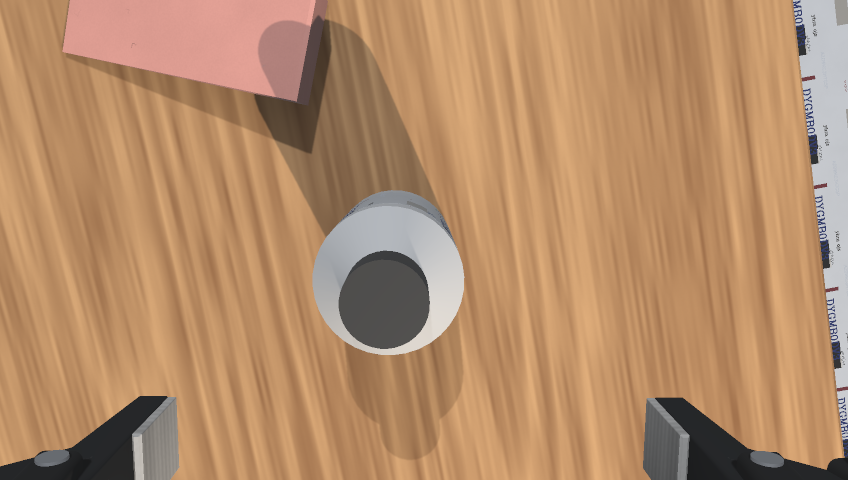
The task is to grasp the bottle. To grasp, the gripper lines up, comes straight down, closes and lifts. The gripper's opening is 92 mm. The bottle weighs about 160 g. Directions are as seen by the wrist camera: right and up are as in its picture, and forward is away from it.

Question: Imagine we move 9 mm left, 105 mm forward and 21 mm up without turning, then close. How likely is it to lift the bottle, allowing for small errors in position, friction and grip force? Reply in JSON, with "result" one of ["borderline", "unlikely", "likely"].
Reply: {"result": "likely"}

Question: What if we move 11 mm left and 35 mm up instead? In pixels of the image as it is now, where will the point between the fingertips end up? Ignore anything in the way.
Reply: (356, 257)
